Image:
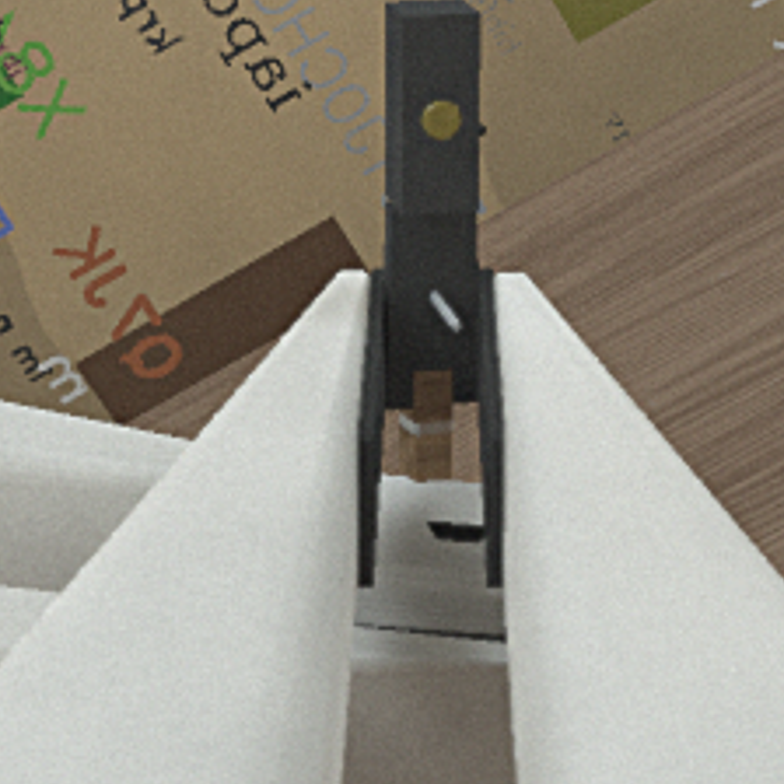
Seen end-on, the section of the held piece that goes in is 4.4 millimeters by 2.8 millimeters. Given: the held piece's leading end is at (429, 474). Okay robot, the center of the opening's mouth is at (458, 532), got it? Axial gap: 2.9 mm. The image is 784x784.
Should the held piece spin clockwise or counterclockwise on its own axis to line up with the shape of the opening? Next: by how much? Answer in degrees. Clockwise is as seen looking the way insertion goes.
Unclear from this view: somewhere between 40° clockwise and 10° clockwise. I'd look again from closer, or from another side.
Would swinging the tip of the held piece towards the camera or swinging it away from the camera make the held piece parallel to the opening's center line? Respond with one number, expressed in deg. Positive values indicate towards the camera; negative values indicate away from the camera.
1
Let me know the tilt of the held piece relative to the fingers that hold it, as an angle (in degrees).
90
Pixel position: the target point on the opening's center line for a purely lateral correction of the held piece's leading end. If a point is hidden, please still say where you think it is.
(462, 498)
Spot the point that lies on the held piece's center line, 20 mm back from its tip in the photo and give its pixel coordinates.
(431, 234)
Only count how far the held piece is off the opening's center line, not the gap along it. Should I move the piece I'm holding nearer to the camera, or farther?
I should move it nearer.
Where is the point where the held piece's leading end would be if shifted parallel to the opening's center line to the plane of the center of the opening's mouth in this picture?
(426, 507)
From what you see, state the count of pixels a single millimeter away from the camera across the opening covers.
5.7
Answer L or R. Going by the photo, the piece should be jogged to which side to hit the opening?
R
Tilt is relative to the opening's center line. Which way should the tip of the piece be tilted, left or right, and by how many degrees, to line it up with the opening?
Left, 5 degrees
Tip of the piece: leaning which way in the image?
Right
